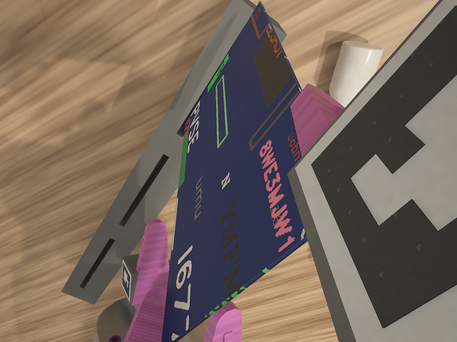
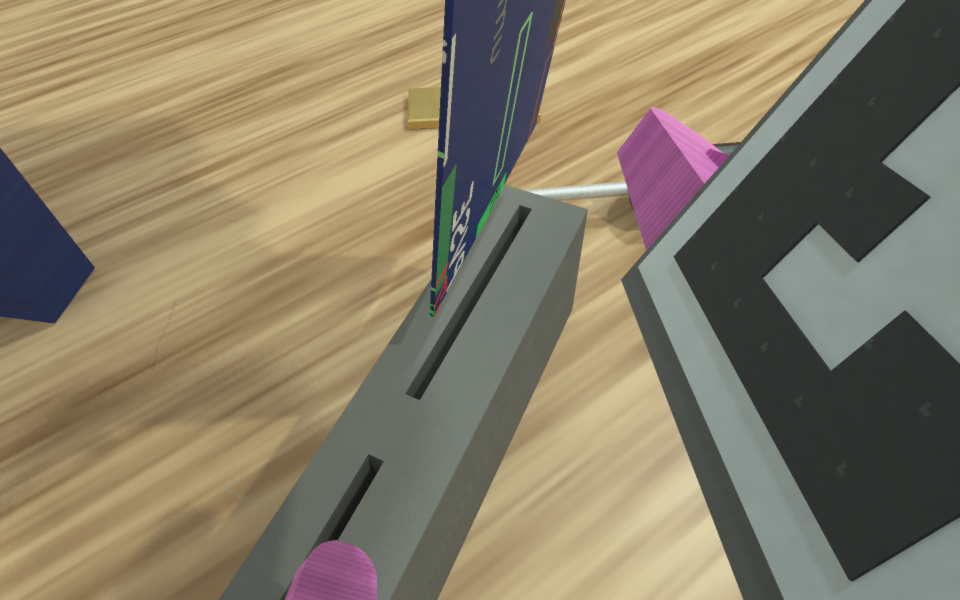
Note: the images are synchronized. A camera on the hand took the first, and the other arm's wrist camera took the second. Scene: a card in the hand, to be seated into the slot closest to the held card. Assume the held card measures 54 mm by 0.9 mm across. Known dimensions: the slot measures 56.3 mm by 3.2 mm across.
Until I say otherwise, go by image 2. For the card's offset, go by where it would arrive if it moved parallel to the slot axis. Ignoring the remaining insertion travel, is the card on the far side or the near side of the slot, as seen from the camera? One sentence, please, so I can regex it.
It is on the far side.
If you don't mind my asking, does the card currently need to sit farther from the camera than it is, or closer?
closer
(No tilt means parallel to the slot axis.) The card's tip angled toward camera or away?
away
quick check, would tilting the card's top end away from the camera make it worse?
no
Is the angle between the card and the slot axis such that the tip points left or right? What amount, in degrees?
7° left
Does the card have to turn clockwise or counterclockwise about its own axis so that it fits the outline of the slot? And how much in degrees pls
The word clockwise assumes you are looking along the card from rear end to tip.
2° clockwise
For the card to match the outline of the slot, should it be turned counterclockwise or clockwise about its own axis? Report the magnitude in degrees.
2° clockwise
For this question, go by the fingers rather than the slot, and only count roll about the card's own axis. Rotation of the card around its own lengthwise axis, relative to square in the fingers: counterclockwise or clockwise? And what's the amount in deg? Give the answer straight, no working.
1° counterclockwise
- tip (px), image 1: (218, 71)
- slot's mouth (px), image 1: (211, 85)
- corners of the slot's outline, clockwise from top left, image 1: (246, 22), (253, 27), (182, 137), (176, 133)
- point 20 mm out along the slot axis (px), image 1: (205, 101)
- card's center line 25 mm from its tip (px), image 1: (219, 106)
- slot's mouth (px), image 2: (475, 290)
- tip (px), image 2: (487, 212)
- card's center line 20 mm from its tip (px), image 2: (499, 145)
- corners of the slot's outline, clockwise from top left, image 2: (519, 205), (532, 208), (419, 400), (404, 394)
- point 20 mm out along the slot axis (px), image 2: (472, 224)
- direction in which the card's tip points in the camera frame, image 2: [-0.09, 0.47, 0.88]
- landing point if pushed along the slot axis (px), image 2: (488, 255)
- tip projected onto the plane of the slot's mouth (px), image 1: (220, 62)
